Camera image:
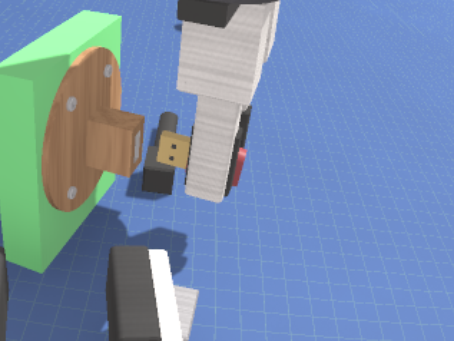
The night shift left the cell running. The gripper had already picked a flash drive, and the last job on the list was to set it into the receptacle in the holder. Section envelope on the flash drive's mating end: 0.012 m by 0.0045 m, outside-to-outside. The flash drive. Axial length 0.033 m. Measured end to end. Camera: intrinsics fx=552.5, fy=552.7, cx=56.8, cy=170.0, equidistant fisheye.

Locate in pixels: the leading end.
[159, 145]
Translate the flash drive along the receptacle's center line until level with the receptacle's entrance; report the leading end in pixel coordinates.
[141, 141]
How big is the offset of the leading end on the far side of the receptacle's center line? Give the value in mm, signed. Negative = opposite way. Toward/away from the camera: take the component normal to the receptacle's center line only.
4
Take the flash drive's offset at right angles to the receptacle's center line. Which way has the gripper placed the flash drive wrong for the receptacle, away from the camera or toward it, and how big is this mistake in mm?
Away from the camera, 4 mm.
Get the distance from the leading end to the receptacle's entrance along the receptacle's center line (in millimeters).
7
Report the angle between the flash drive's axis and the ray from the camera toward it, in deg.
82
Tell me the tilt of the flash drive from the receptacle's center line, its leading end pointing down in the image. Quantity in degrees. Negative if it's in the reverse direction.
-1
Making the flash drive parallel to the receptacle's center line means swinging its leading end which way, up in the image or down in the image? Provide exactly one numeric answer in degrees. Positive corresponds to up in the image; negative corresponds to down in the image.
-1
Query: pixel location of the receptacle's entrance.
[137, 146]
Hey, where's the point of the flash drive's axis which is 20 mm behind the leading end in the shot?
[210, 159]
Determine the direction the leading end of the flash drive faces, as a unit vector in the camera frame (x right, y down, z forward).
[-0.91, -0.27, 0.30]
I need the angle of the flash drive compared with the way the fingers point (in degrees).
93
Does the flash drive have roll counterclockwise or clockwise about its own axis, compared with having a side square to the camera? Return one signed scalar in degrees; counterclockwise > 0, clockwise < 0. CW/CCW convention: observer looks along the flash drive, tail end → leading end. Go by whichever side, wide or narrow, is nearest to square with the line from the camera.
33
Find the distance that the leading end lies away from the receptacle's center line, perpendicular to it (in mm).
5
